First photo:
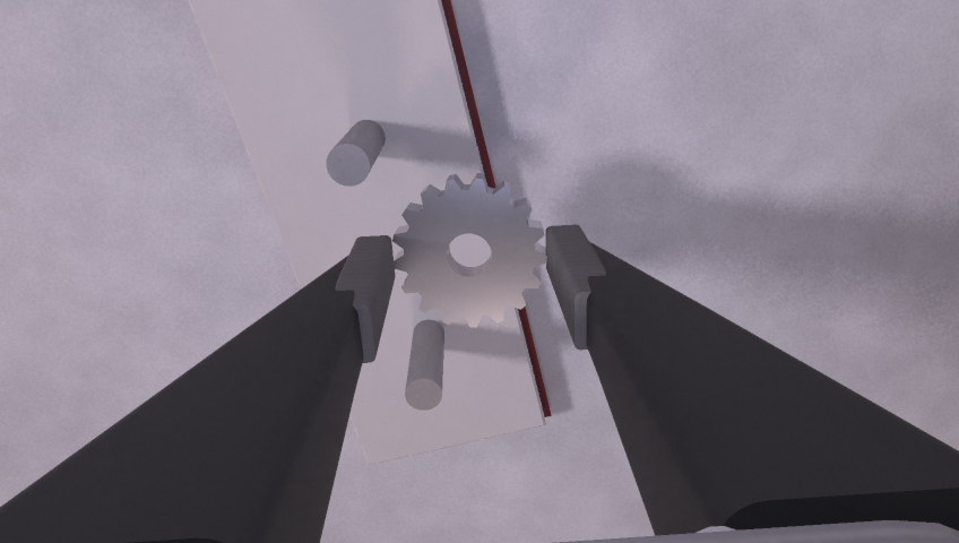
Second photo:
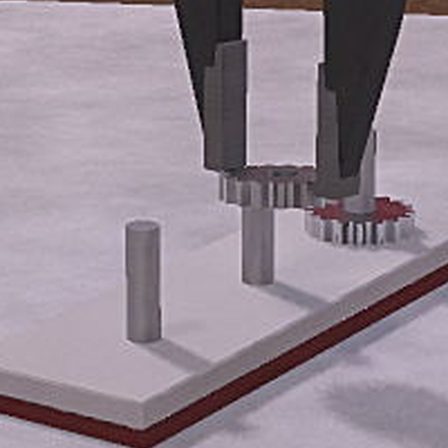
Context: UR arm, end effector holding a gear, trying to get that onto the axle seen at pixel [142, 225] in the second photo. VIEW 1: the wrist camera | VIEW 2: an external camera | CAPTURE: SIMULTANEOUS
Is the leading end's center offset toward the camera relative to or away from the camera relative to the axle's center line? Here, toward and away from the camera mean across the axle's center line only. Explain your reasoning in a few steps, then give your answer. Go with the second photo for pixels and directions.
The second photo: leading end at [279, 198], axle at [142, 225]
The first photo: leading end at [470, 246], axle at [423, 394]
Let g be the gap along the axis, d the offset away from the second photo's camera, and s the offset to the right in the second photo
s ≈ 39.1 mm
In the second photo it looks 7.5 mm out along the axis: 0.96 g + 0.29 d - 0.01 s = 7.5
In the first photo it looks 8.1 mm across the axis (right is positive): -0.79 d + 0.62 s = 8.1
Solving: g = 2.0 mm, d = 20.4 mm
Final answer: Away
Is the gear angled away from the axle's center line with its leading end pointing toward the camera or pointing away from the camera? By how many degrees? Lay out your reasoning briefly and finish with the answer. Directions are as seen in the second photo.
If it were straight, the gear would be seen about 74° from end-on
It's seen about 80° from end-on
Its tail end leans 80 - 74 = 6° away from the camera, so its leading end points toward the camera
Final answer: Toward, 6°
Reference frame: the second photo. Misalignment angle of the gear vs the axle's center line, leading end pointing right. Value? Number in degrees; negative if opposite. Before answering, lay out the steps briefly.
Leading end at [279, 198]
10 mm back along its center line: [280, 165]
If it were straight, that would be at [279, 165]
The difference has a component of 0.2 px right
At about 3.51 px/mm, that's 0.2 / 3.51 = 0.1 mm
Its tail end leans asin(0.1 / 10) = 1° that way, so its leading end points left
Final answer: -1
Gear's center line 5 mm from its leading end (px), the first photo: [469, 252]
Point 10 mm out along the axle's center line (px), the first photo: [421, 417]
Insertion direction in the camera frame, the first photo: [-0.04, -0.37, 0.93]
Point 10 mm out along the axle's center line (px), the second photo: [142, 192]
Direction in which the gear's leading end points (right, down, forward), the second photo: [0.03, 0.99, 0.15]
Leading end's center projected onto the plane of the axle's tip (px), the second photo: [279, 205]
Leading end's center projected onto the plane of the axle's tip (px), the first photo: [470, 243]
